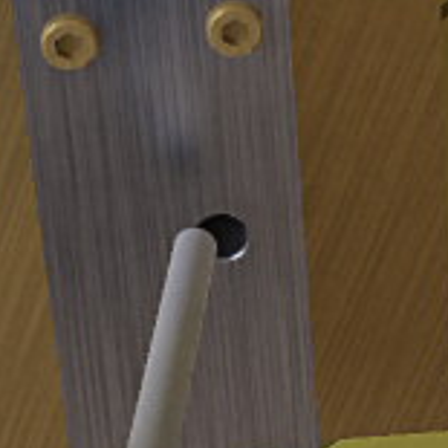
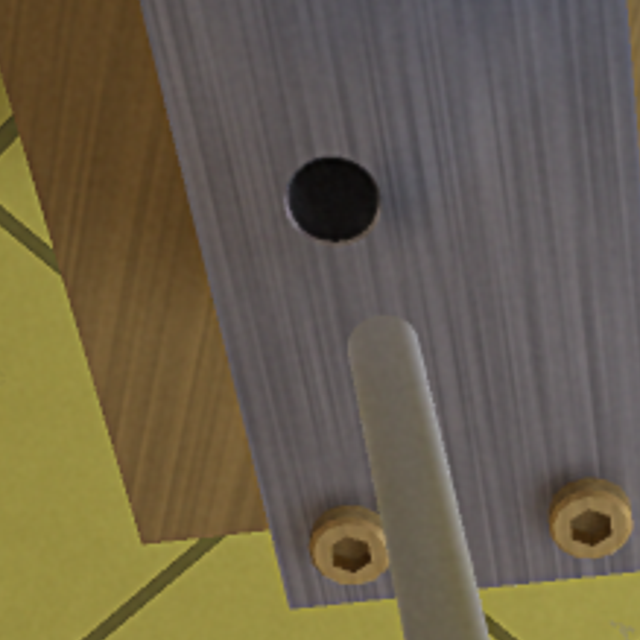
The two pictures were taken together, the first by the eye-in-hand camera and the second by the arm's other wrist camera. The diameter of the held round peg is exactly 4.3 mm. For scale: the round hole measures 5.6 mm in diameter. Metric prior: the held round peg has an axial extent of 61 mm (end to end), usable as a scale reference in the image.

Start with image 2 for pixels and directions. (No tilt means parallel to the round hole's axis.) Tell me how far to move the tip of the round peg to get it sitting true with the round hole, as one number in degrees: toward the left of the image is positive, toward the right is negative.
-8°
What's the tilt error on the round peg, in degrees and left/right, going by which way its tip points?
8° left
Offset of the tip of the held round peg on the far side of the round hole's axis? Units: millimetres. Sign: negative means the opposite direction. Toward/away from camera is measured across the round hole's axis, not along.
+4
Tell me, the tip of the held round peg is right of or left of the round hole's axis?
Right
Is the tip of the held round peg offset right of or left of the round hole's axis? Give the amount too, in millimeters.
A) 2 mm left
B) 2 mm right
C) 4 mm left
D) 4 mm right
D
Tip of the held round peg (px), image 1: [196, 244]
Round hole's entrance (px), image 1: [221, 238]
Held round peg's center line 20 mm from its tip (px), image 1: [171, 360]
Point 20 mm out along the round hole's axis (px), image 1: [228, 349]
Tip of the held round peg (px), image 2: [382, 344]
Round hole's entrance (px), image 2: [332, 202]
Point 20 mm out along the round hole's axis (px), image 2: [318, 382]
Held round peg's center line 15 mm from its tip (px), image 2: [413, 488]
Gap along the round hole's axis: 9 mm
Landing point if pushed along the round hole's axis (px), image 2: [386, 270]
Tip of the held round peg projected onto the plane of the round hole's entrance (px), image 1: [193, 199]
